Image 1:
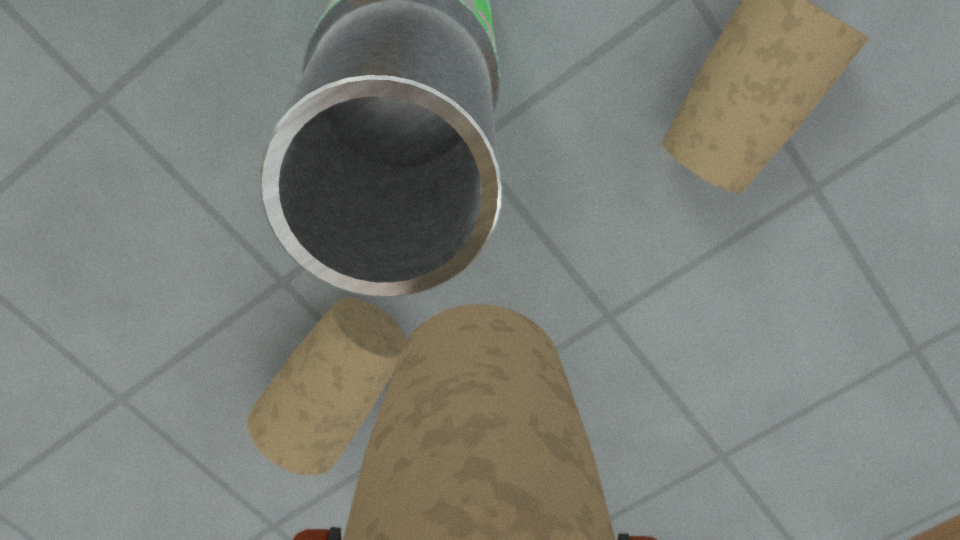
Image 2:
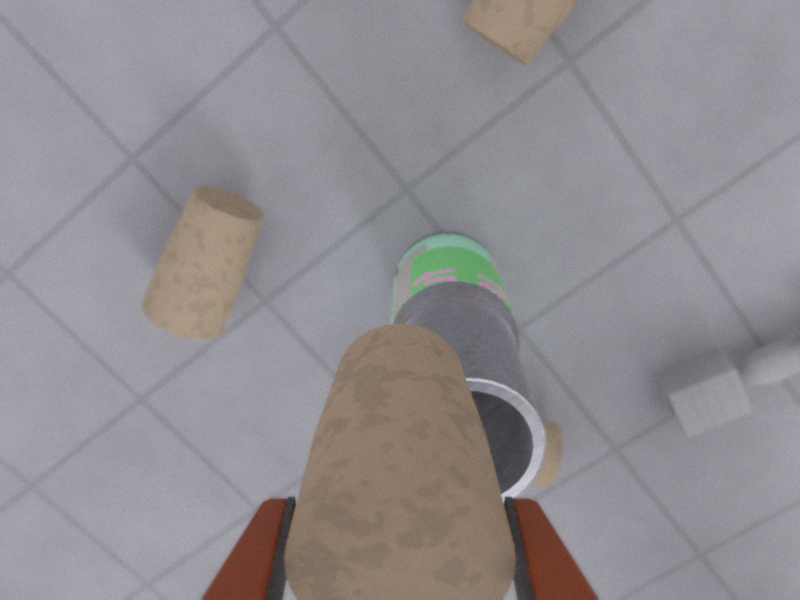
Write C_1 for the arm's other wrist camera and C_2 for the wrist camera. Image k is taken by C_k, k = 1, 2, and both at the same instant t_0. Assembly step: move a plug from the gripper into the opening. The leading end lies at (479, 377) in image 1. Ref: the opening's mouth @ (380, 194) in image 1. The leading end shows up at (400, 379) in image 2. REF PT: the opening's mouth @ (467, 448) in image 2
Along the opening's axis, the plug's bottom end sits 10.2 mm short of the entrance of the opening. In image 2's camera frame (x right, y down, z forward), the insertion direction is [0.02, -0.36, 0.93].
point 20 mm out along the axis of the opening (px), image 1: (366, 272)
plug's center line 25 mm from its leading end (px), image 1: (479, 511)
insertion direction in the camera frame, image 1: [-0.02, -0.48, 0.88]
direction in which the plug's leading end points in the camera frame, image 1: [0.00, -0.42, 0.91]
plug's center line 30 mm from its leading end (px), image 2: (400, 506)
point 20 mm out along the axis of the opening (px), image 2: (475, 518)
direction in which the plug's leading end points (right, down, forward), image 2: [0.00, -0.42, 0.91]
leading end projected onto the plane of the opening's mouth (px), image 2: (401, 352)
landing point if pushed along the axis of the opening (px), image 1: (477, 333)
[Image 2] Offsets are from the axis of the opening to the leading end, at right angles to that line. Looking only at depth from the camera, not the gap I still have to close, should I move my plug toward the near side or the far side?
Toward the far side.
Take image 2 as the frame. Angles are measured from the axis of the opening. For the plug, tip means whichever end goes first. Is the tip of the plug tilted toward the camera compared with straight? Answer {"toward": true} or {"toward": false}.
{"toward": true}
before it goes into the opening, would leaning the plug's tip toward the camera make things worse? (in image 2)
yes
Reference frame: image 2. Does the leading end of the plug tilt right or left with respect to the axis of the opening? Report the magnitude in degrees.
left, 1 degree
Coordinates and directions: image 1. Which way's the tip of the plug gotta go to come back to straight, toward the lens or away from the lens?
Toward
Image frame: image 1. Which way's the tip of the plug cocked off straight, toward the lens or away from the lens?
Away
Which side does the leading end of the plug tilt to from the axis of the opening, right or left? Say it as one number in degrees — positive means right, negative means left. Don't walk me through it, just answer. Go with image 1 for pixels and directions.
1
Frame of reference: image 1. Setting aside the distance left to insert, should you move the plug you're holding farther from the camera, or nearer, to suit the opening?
Nearer
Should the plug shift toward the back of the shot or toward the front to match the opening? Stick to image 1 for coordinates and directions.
Toward the front
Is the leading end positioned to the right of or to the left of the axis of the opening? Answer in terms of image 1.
right
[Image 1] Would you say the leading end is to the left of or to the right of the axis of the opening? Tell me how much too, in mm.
right, 13.4 mm
